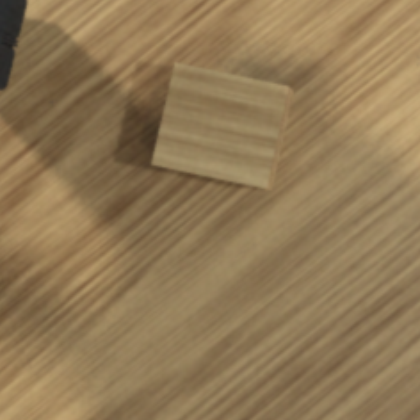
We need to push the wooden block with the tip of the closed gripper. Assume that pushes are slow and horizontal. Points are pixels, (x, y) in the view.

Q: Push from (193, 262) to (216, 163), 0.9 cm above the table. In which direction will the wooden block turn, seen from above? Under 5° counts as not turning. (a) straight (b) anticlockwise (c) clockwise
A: a

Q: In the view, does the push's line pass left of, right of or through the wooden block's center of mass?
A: Through it

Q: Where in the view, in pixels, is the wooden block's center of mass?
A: (224, 127)
